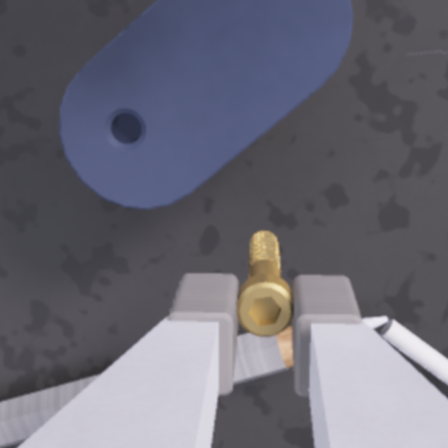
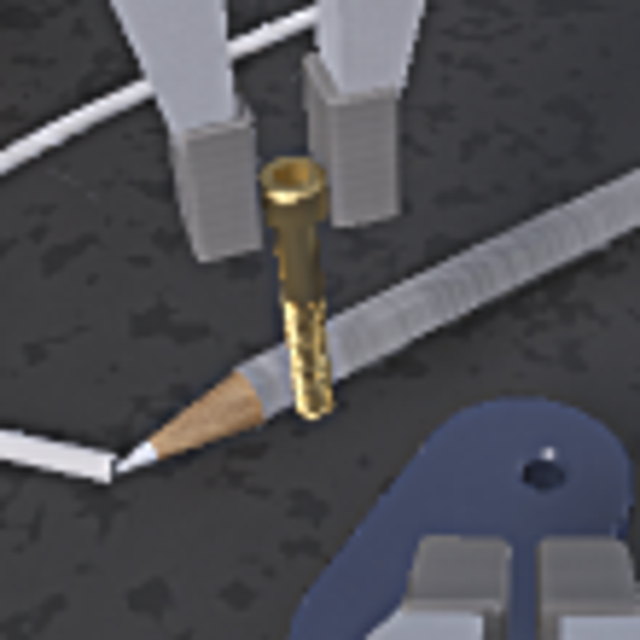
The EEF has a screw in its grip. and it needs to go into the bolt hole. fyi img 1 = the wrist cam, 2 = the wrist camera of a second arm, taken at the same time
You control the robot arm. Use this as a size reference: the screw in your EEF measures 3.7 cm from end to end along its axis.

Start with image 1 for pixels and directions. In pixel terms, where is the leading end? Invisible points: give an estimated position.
[264, 243]
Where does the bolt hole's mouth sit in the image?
[125, 129]
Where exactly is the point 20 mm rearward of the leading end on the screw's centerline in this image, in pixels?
[264, 275]
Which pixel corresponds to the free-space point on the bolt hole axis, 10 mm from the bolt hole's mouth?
[115, 138]
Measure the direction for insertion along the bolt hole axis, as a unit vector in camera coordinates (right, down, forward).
[0.00, -0.33, 0.94]
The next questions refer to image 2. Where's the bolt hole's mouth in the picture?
[543, 469]
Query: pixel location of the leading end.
[315, 403]
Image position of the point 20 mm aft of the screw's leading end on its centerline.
[302, 288]
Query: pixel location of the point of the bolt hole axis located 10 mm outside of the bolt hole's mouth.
[547, 414]
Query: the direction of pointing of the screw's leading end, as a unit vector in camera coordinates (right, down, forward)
[-0.04, 0.58, 0.82]
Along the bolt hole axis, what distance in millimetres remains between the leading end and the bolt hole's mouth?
2.1 mm
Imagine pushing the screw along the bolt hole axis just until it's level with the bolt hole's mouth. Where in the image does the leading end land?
[316, 414]
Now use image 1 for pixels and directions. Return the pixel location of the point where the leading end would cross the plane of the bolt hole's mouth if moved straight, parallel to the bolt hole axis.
[264, 240]
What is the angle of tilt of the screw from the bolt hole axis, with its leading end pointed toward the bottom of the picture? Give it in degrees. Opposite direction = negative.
+1
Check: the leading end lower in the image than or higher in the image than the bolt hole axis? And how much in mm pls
Lower, 19.5 mm
